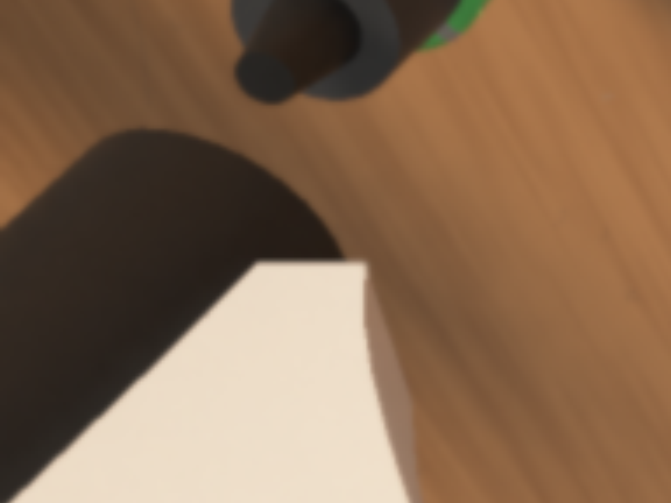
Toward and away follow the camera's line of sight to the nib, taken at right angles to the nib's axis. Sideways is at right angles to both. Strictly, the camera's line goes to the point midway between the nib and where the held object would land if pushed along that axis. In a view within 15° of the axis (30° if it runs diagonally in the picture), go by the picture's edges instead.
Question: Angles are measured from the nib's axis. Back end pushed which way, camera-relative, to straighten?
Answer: Toward the camera.

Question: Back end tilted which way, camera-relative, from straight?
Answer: Away from the camera.

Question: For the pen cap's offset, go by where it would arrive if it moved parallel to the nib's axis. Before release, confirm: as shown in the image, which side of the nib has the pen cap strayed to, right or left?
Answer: Right

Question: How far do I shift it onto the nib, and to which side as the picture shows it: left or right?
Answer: 4.8 mm to the left

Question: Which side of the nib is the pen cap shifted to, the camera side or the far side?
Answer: The far side, 3.6 mm.

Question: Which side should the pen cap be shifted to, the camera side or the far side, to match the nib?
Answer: The camera side, 3.6 mm.

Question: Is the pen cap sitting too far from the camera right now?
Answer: Yes
